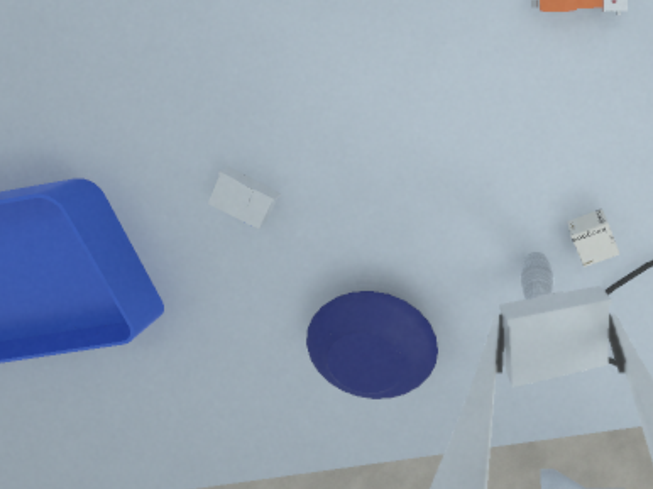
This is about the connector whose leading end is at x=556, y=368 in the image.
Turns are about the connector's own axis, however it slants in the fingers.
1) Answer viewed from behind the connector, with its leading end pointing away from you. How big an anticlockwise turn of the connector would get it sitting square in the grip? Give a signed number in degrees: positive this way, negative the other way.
-16

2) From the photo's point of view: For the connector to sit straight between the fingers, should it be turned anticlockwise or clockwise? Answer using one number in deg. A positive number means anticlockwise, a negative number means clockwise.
-16

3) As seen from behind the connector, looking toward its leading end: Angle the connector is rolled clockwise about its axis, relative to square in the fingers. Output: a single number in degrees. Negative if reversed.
-16
